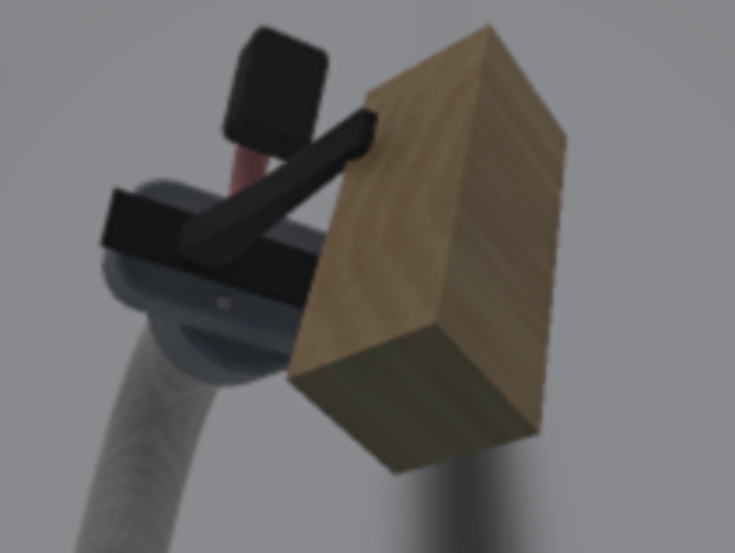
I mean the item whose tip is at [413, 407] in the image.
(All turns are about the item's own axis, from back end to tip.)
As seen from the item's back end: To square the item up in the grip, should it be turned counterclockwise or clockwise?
Clockwise
